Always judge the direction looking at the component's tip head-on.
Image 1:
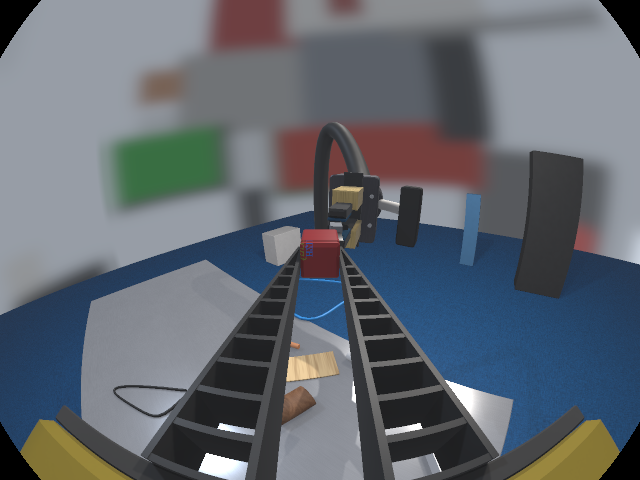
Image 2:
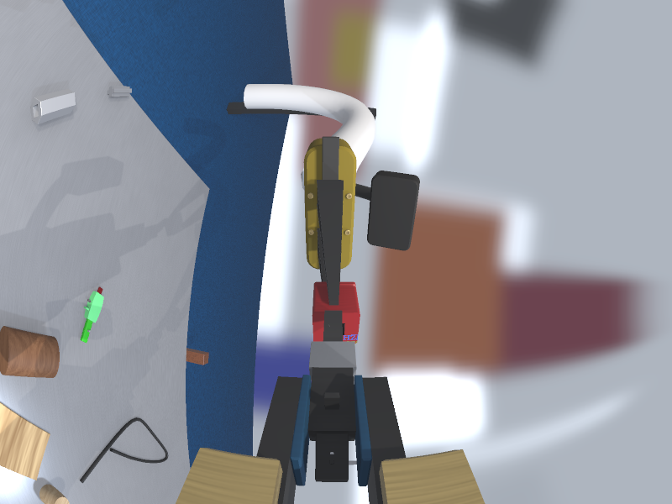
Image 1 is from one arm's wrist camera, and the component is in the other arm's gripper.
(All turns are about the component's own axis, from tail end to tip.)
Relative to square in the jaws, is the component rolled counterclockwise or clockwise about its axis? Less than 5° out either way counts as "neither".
neither
